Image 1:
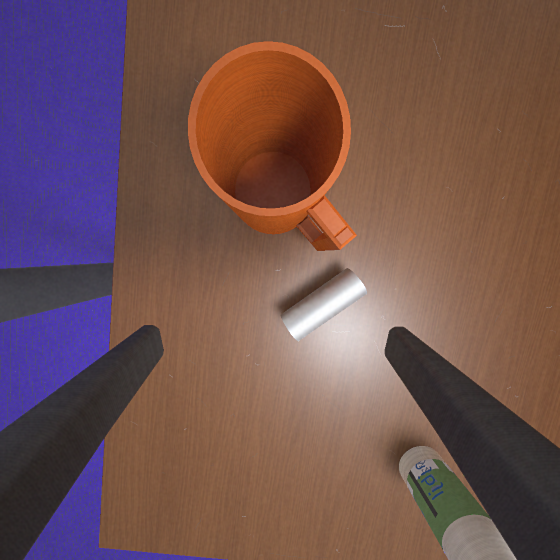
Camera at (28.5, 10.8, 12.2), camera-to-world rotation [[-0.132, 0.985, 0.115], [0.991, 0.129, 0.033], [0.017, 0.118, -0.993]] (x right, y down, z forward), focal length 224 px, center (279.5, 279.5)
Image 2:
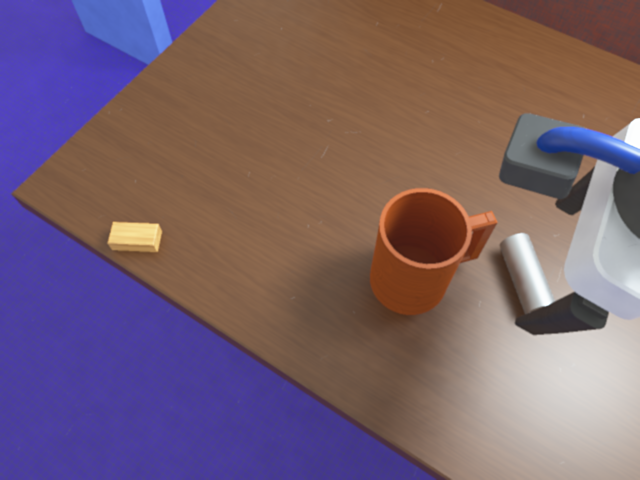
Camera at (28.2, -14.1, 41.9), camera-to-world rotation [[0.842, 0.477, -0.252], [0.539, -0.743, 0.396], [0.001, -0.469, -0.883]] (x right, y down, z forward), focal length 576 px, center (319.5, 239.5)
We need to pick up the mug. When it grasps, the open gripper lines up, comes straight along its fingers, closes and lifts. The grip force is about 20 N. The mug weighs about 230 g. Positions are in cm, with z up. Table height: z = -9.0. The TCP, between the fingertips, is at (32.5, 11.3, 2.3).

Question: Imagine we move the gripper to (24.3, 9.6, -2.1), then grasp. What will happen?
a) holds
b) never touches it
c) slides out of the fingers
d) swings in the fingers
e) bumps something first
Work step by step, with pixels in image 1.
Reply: Open fingertips: (180, 180) and (351, 183)
Their height above the table: 6.9 cm
Way in: clear.
The fingers overlap it by 3.7 cm from their tips.
Width at the pads: 7.2 cm
Once gripped, the pads press on it head-on.
Weight: about 230 g
Center of mass: (278, 183)
The pads can hold that.
Answer: a

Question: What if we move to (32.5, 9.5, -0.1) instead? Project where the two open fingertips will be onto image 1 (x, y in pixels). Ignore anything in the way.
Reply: (150, 320) and (335, 321)

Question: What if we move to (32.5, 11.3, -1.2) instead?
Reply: (190, 318) and (359, 319)

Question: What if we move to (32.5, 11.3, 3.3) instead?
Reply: (148, 349) and (398, 350)

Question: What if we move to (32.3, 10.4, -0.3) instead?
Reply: (169, 318) and (351, 319)

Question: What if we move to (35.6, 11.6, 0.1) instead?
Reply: (182, 376) and (363, 377)

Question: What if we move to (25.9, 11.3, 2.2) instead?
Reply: (173, 193) and (413, 197)

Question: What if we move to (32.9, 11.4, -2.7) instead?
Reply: (199, 318) and (351, 319)
